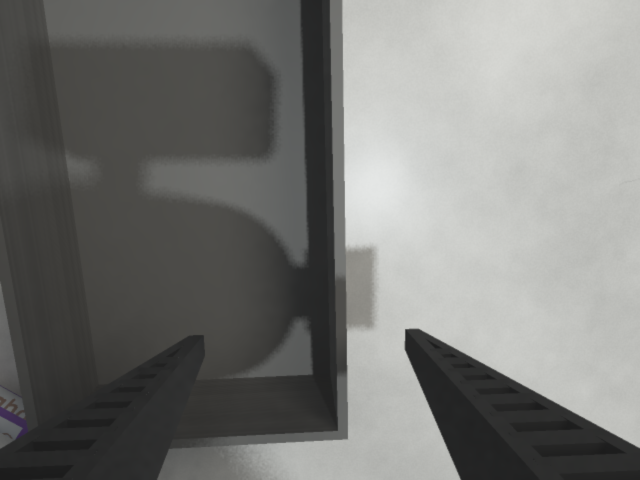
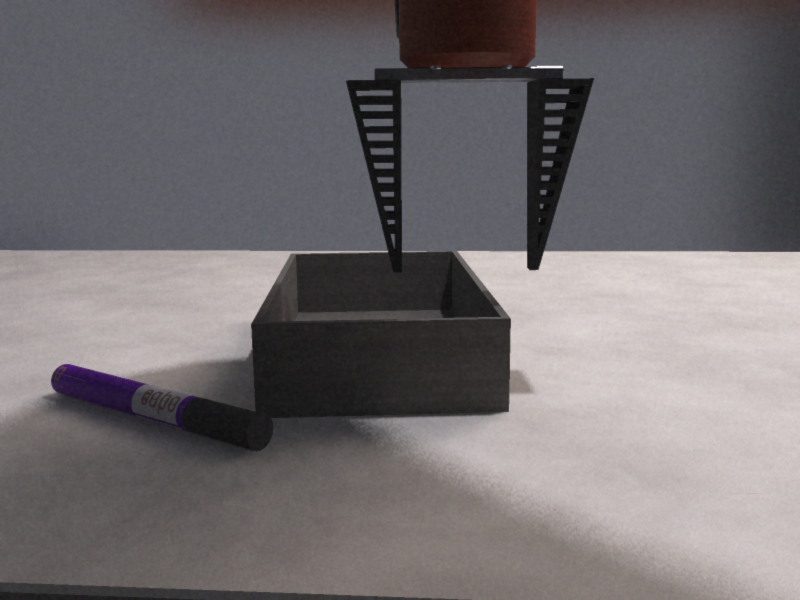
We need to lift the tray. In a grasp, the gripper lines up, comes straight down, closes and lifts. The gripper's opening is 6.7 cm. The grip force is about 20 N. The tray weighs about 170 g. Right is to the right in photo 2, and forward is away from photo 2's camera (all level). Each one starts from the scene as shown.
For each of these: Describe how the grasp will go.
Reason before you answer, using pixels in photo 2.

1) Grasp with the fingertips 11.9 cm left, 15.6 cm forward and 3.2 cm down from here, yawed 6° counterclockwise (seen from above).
Open fingertips: [236, 279] and [329, 275]
Their height above the table: 3.0 cm
Way in: a finger hits the tray at [335, 253].
Answer: A finger hits the tray on the way in.

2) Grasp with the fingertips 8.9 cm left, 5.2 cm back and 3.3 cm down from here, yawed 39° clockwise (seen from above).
Open fingertips: [236, 347] and [338, 370]
Their height above the table: 2.9 cm
Way in: clear.
The fingers overlap it by 1.8 cm from their tips.
They meet a corner or a slope.
That's too steep for friction to hold.
Answer: It slips out as the fingers close.
